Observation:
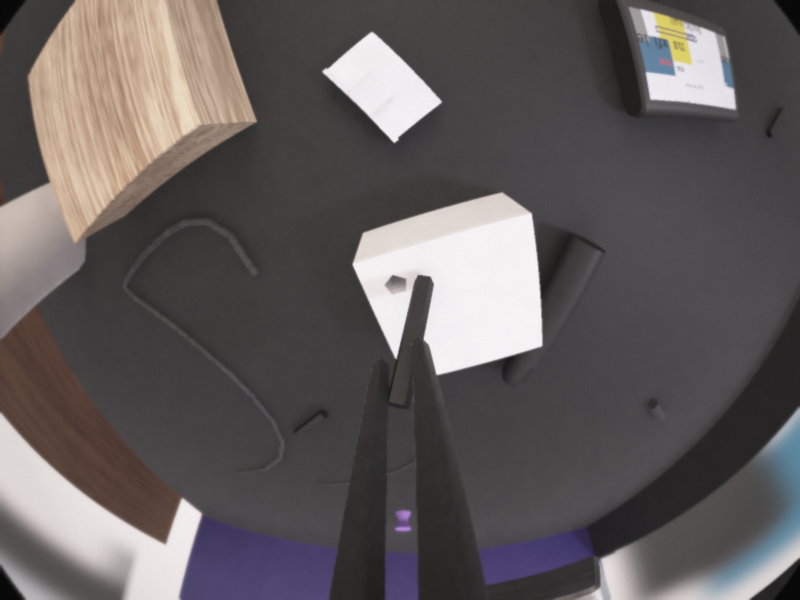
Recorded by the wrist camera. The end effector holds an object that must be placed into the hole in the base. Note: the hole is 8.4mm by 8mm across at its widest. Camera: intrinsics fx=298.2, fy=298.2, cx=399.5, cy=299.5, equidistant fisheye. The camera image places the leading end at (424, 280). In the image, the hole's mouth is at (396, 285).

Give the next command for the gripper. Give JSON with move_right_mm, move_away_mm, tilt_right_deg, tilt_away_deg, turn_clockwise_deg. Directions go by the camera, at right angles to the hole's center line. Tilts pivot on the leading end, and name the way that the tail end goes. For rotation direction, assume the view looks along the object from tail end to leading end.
{"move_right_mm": -10.1, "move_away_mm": 2.2, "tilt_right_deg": 14, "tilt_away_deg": -25, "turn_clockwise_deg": 18}

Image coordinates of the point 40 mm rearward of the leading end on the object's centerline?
(400, 390)

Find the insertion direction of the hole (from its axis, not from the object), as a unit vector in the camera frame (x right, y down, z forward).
[0.00, -0.53, 0.85]

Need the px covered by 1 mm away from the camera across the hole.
2.4

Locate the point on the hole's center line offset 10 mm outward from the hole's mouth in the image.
(395, 300)

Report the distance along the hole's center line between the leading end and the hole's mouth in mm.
1.7 mm

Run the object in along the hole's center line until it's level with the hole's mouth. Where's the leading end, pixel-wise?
(423, 278)

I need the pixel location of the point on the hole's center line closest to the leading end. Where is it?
(396, 287)

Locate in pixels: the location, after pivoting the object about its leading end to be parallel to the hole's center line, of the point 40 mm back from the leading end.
(435, 360)
